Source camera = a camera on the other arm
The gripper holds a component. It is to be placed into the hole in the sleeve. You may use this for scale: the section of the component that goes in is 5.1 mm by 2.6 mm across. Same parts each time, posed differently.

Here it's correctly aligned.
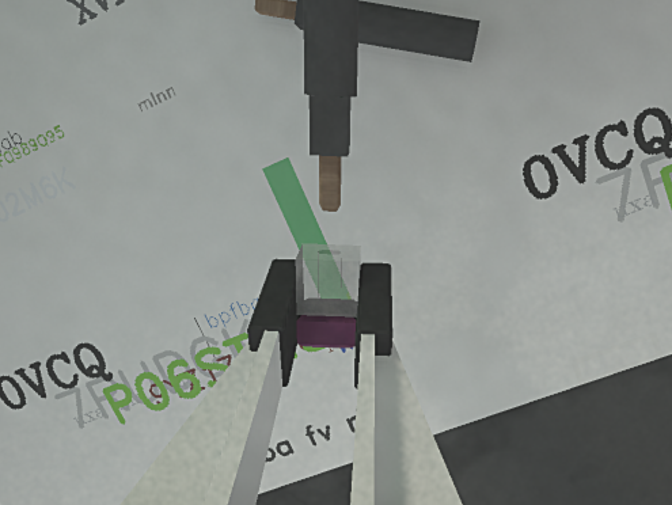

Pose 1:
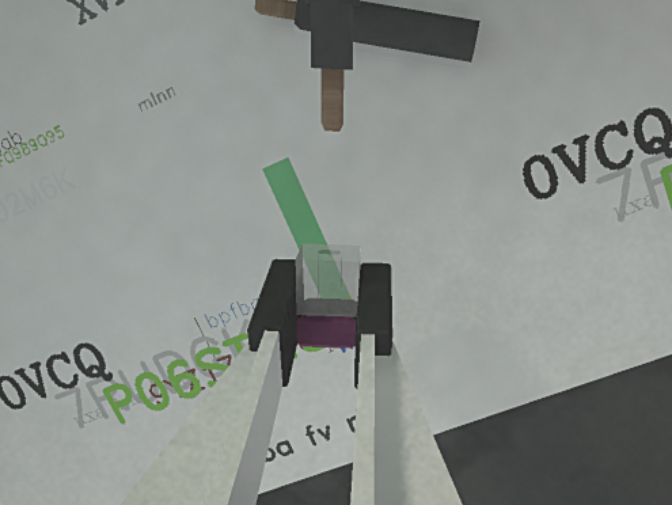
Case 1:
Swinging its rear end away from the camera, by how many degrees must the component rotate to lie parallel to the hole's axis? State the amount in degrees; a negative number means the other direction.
0
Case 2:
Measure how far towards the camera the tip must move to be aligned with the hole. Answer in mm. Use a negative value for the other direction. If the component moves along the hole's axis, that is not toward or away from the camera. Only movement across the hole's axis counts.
3.7
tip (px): (332, 130)
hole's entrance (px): (329, 252)
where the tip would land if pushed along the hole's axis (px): (331, 247)

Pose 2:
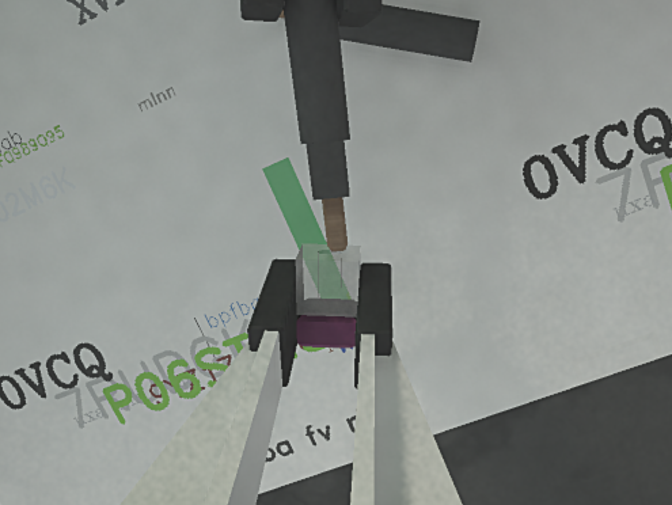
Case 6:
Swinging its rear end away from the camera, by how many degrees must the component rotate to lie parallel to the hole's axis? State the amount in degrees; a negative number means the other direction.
-5
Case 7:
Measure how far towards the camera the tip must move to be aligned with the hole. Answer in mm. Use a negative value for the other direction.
0.1
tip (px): (338, 250)
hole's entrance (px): (329, 252)
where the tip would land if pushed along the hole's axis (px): (338, 252)

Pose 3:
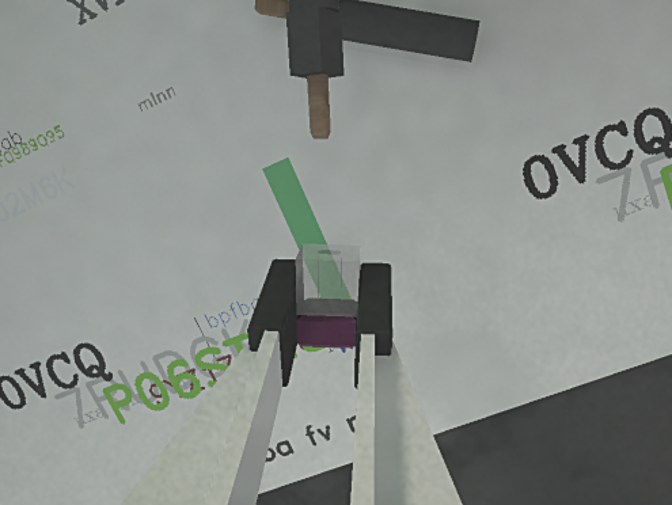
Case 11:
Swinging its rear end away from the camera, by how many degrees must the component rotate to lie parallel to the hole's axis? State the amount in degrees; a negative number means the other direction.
-9
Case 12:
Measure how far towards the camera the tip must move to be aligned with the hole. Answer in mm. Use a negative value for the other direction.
-1.1
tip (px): (320, 139)
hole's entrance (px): (329, 252)
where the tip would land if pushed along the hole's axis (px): (320, 253)

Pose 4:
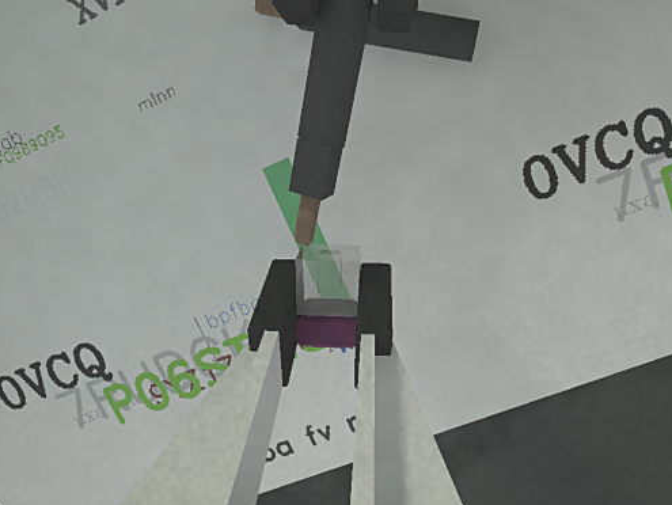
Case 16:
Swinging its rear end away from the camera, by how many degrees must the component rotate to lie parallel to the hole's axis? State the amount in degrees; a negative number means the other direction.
3
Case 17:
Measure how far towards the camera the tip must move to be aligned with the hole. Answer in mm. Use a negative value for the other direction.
5.4
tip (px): (302, 243)
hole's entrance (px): (329, 252)
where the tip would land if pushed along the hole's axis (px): (302, 245)

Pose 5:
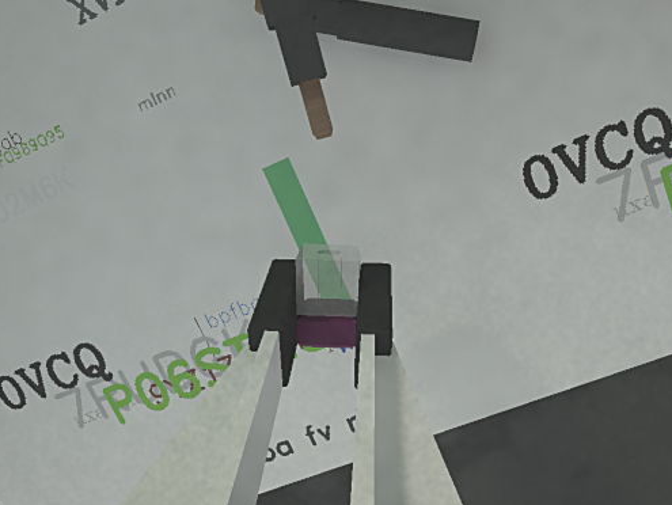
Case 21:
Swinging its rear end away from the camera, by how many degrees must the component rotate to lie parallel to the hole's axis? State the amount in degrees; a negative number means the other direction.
-6
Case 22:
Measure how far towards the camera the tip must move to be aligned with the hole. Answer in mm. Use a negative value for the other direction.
8.2
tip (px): (324, 138)
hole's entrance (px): (329, 252)
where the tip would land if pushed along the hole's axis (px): (324, 242)
